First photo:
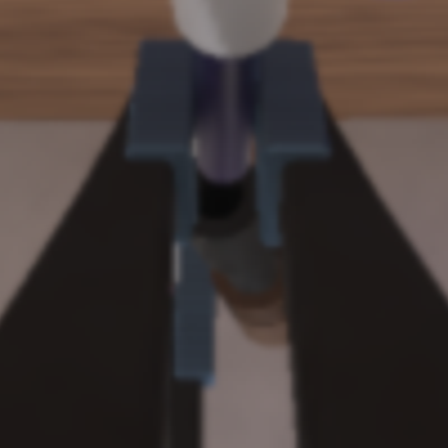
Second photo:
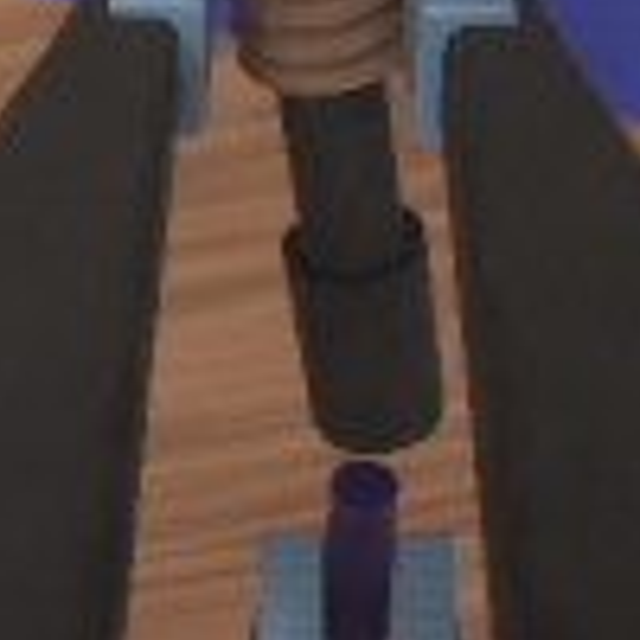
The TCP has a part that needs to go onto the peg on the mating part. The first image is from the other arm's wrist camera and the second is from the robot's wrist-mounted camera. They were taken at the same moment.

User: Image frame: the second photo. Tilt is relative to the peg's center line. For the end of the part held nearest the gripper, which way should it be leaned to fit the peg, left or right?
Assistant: right

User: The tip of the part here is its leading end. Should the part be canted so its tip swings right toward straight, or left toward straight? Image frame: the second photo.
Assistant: Left

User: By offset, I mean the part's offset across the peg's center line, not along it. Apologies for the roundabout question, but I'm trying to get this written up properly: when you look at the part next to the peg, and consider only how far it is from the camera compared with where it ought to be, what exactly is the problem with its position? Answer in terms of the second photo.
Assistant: It's too close to the camera

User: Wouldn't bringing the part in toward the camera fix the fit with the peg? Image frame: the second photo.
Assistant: No

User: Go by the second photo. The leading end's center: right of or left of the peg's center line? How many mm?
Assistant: 0.9 mm right

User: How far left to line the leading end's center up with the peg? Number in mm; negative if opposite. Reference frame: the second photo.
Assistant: 0.9
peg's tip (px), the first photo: [223, 156]
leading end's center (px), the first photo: [216, 193]
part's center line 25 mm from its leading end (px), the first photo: [240, 241]
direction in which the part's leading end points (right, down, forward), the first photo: [-0.13, -0.44, -0.89]
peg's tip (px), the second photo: [364, 483]
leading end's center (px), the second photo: [378, 409]
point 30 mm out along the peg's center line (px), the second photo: [379, 257]
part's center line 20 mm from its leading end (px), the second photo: [355, 250]
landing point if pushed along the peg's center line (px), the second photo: [372, 492]
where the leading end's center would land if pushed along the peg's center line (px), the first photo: [217, 165]

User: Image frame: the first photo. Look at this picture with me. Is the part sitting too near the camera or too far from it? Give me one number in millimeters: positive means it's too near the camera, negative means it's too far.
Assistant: +1.3 mm

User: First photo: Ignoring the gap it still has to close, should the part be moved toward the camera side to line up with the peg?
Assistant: No
